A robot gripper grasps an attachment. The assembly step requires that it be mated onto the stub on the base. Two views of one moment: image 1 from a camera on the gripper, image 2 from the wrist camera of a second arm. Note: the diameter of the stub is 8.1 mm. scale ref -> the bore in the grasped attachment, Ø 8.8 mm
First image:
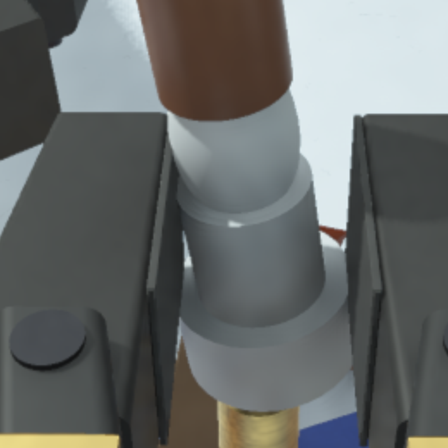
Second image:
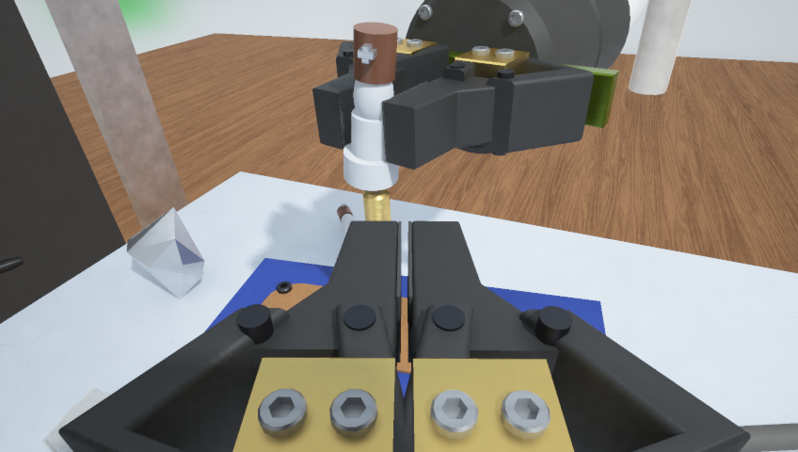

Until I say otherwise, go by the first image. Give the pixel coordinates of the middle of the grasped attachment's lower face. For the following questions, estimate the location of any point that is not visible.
(273, 345)

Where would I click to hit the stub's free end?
(258, 375)

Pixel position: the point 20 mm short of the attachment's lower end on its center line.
(243, 180)

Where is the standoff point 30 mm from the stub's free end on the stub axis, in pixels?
(259, 124)

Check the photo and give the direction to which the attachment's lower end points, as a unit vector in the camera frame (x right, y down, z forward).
[0.13, 0.80, 0.58]

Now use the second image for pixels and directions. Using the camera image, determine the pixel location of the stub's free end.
(375, 190)

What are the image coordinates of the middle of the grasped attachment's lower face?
(371, 176)

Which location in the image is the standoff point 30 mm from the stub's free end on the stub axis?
(367, 90)

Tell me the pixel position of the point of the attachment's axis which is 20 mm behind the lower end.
(373, 113)

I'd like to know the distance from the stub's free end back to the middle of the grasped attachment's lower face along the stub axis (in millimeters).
4.3

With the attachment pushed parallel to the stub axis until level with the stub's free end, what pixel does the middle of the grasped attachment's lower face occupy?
(372, 189)

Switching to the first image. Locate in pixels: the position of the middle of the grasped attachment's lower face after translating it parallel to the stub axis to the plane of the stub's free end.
(273, 375)

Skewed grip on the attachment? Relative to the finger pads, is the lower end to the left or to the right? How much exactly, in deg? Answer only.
8 degrees right

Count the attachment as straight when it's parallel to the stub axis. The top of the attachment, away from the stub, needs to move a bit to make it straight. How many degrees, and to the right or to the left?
8° to the right

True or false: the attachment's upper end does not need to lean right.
false

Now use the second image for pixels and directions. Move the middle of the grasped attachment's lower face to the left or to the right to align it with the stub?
right
